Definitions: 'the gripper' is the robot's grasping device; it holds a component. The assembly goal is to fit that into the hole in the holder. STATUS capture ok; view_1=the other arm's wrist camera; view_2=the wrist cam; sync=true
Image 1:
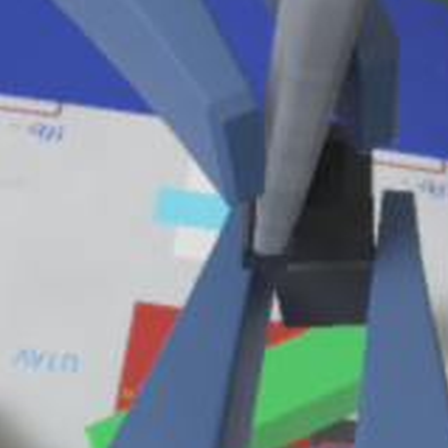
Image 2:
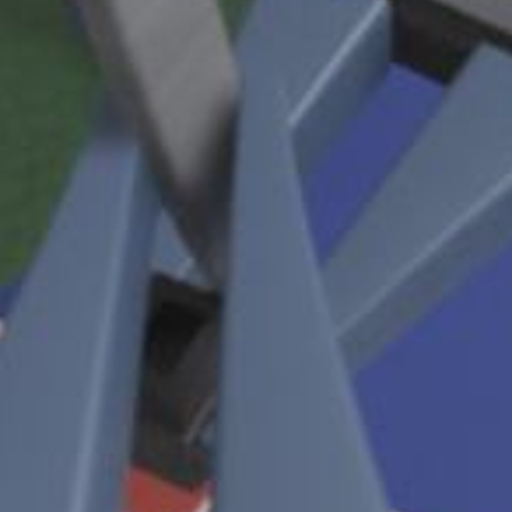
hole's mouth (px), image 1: [318, 173]
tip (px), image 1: [263, 239]
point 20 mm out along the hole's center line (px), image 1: [307, 50]
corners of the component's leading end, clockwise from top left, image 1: [242, 206], [286, 209], [286, 274], [240, 271]
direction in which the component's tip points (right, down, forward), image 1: [-0.27, 0.50, 0.82]
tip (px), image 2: [250, 288]
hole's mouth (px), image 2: [167, 336]
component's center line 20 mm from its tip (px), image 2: [206, 164]
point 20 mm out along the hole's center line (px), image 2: [148, 229]
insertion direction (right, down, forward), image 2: [-0.03, 0.63, 0.78]
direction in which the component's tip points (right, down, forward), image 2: [0.16, 0.69, 0.71]
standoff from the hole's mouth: 1 mm
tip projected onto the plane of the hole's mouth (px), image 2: [250, 294]
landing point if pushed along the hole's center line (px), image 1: [265, 246]
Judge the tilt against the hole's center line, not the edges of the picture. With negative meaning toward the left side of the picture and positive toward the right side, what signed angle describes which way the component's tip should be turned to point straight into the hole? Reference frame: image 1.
+12°
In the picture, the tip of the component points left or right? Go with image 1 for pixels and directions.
left
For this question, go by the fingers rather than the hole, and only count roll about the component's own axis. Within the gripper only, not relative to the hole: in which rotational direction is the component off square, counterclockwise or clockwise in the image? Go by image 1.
Clockwise
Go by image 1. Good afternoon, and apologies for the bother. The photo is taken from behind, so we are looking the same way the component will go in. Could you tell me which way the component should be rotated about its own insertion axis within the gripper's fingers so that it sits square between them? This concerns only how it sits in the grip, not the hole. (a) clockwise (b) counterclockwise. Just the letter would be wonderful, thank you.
b
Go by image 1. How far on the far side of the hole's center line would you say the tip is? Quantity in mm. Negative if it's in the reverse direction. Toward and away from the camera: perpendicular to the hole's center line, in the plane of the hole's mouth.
-8
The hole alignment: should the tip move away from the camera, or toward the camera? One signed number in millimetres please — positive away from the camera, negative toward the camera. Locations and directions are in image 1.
8
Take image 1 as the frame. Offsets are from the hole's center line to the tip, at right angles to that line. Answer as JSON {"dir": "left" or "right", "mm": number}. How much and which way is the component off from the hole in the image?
{"dir": "left", "mm": 7}
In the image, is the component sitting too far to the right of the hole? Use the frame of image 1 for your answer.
No
